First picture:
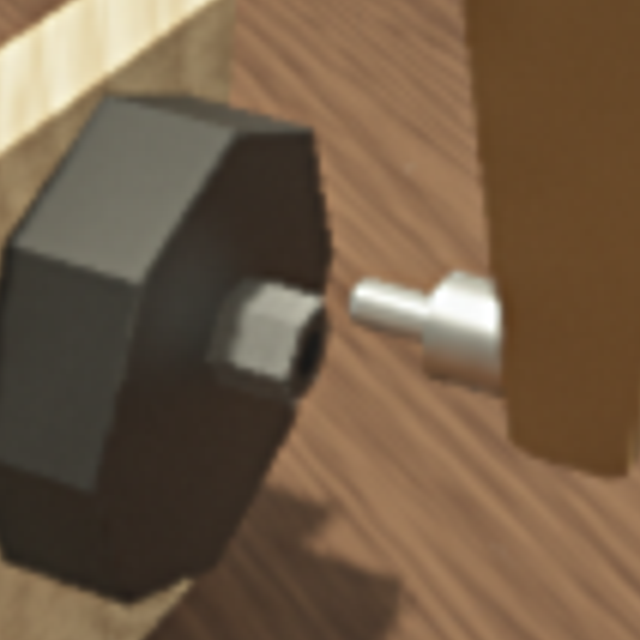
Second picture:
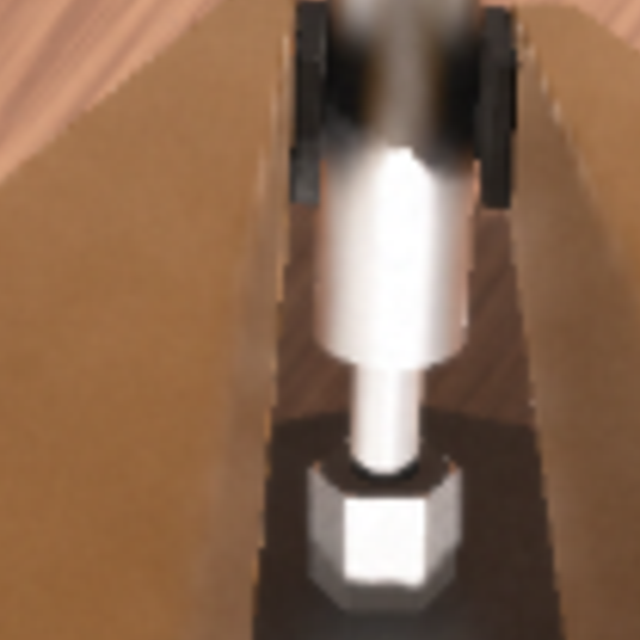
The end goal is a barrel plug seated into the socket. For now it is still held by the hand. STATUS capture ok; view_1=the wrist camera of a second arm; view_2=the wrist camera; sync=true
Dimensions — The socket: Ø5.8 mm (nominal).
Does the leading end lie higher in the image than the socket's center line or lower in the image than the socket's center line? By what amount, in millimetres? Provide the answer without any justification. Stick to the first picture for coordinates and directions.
7.3 mm higher

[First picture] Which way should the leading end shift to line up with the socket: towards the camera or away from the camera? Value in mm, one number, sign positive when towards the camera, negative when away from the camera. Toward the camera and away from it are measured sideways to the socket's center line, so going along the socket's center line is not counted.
-4.5

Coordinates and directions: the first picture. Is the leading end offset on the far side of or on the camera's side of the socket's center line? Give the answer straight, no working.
camera's side

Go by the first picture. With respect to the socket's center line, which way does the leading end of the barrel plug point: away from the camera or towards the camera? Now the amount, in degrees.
2 degrees away

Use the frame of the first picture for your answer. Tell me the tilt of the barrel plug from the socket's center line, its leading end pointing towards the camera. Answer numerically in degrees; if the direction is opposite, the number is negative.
-2

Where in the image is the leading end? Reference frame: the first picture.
(356, 300)

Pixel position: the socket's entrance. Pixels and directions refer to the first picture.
(309, 353)

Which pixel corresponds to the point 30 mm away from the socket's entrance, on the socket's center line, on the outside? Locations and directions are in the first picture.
(551, 426)

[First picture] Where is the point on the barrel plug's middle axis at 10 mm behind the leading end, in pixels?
(436, 323)

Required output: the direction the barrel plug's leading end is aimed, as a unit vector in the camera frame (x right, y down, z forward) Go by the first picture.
[-0.90, -0.22, 0.38]

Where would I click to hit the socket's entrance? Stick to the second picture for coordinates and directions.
(385, 467)

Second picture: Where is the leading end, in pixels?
(383, 458)

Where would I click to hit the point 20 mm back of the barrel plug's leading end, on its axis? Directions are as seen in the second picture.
(394, 227)

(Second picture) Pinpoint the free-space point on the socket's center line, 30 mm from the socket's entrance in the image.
(391, 132)

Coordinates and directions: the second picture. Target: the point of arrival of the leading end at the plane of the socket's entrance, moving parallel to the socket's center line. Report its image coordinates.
(382, 518)

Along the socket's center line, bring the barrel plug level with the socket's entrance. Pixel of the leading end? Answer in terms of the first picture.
(314, 288)

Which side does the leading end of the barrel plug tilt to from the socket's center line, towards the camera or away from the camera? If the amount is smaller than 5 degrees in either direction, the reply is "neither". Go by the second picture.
neither
